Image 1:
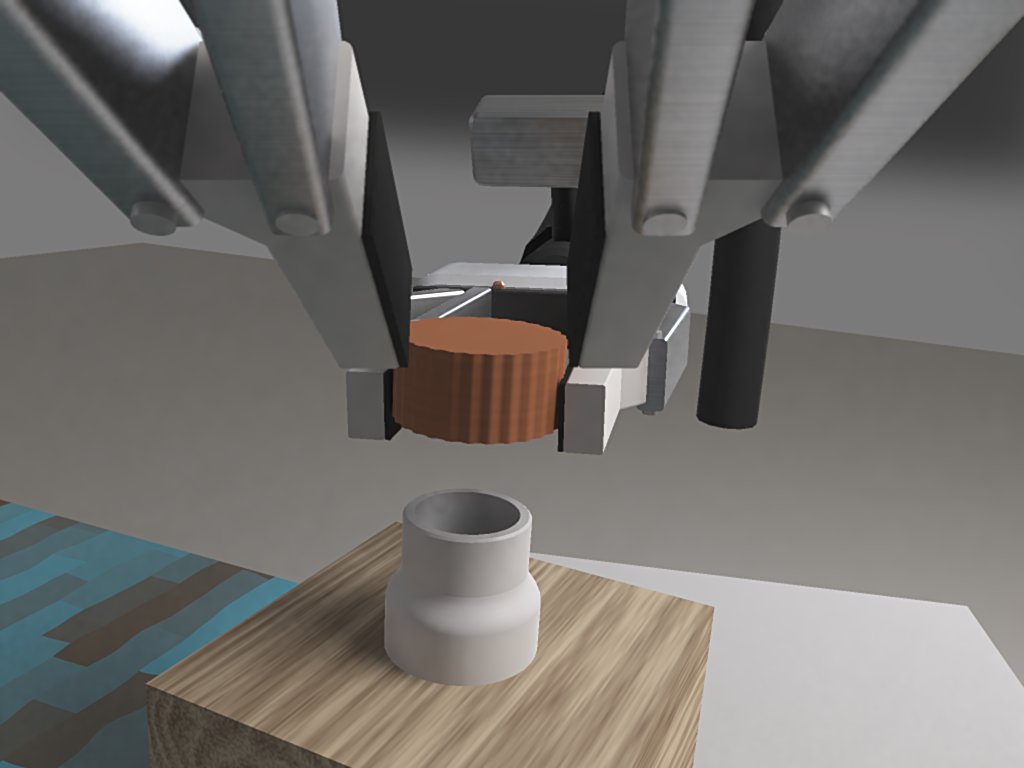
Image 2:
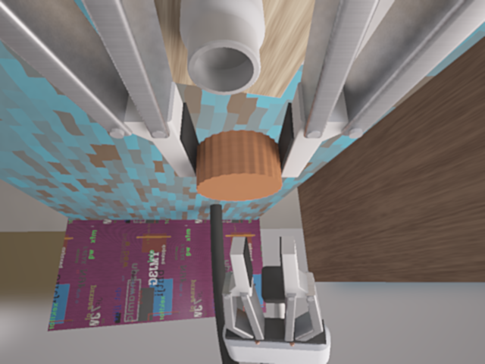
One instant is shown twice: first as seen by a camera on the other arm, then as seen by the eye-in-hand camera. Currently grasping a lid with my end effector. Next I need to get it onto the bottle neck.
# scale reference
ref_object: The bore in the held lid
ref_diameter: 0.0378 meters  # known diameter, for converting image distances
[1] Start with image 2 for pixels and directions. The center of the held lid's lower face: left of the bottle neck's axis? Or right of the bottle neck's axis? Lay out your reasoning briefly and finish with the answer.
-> Leading end at [237, 151], bottle neck at [224, 71]
Gap along the axis ≈ 35.2 mm
Pushed straight on, it lands at [235, 96]
Its miss has a component of 9.7 px right
Scale that way ≈ 1.84 px/mm
Offset = 9.7 / 1.84 = 5.3 mm
=> Right
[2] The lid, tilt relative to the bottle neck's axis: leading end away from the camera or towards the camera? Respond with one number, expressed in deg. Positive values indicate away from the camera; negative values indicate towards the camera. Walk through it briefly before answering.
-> Leading end at [237, 151]
20 mm back along its center line: [239, 186]
If it were straight, that would be at [239, 186]
The difference has a component of 0.0 px away from the camera
At about 0.65 px/mm, that's 0.0 / 0.65 = 0.0 mm
Its back end leans asin(0.0 / 20) = 0° that way
=> 0
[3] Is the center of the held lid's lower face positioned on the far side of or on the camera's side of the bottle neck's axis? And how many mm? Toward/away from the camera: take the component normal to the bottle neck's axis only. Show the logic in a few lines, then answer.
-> Image 2: leading end at [237, 151], bottle neck at [224, 71]
Image 1: leading end at [477, 416], bottle neck at [467, 512]
Let g be the gap along the axis, d the offset away from image 2's camera, and s the offset to the right in image 2
s ≈ 5.3 mm
In image 2 it looks 38.7 mm out along the axis: 0.73 g + 0.68 d - 0.02 s = 38.7
In image 1 it looks 24.2 mm out along the axis: 0.92 g - 0.39 d - 0.08 s = 24.2
Solving: g = 35.0 mm, d = 19.5 mm
=> 19.5 mm to the far side
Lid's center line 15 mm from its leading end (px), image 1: [480, 359]
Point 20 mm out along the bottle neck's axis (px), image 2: [225, 104]
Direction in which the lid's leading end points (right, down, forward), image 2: [-0.05, -0.94, 0.34]
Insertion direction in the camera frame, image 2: [-0.05, -0.94, 0.35]
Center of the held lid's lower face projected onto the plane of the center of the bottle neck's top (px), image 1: [470, 542]
